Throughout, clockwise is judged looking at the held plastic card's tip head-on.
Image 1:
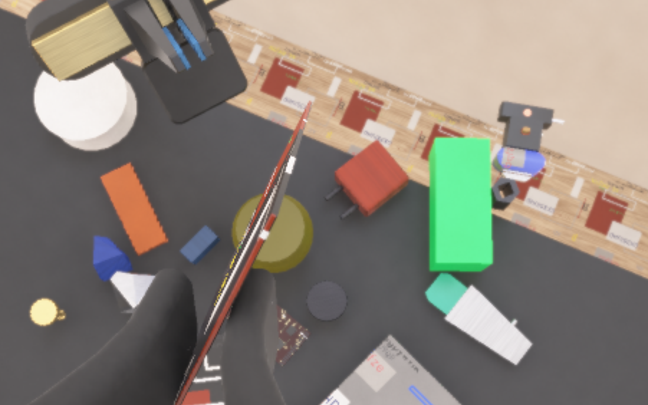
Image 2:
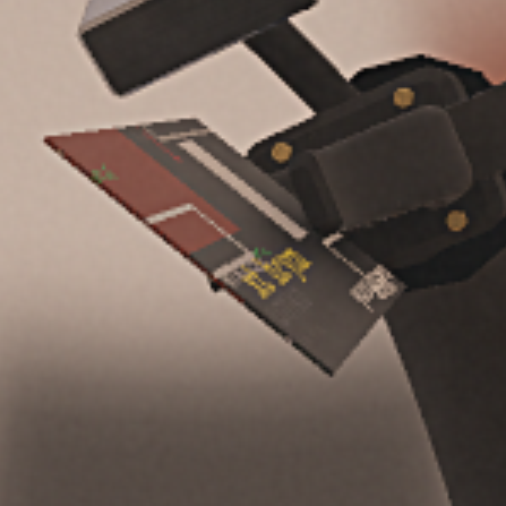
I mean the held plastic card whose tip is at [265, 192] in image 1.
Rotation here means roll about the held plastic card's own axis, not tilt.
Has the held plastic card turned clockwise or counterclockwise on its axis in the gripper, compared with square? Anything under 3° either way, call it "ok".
Counterclockwise
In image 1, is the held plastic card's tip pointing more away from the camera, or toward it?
Away
